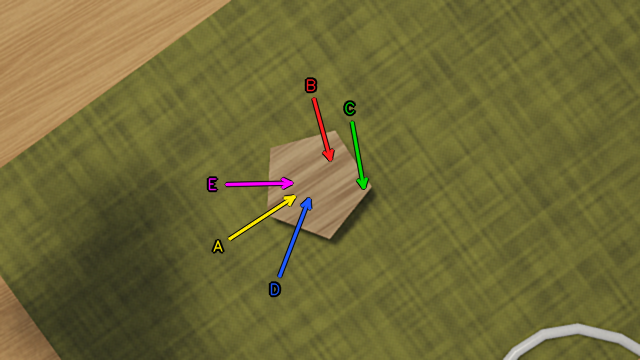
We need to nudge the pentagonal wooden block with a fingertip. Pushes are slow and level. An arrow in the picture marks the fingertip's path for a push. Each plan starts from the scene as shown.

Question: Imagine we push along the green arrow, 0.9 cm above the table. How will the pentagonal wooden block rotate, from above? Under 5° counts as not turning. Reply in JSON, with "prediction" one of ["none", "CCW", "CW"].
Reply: {"prediction": "CW"}

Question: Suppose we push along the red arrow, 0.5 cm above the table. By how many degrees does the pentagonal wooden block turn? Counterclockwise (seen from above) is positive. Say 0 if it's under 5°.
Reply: -13

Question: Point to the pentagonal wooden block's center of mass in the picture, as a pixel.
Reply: [314, 183]
